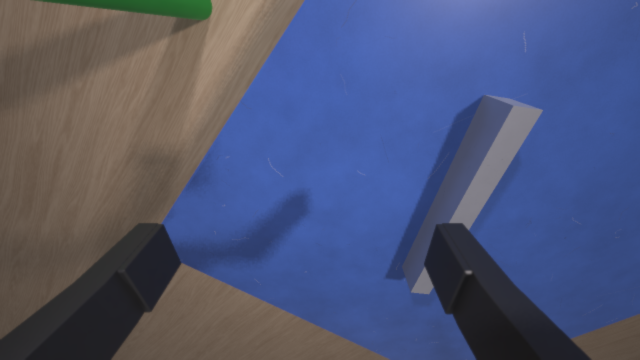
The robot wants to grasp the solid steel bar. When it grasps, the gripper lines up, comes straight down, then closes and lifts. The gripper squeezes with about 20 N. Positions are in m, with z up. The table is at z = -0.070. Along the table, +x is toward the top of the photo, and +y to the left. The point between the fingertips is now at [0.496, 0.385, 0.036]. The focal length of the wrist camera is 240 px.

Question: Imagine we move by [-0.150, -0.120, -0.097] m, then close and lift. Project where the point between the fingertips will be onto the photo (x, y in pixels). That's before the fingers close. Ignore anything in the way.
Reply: [425, 277]

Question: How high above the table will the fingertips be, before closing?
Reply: 0.009 m

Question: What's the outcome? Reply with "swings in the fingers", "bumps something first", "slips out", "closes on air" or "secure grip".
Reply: swings in the fingers
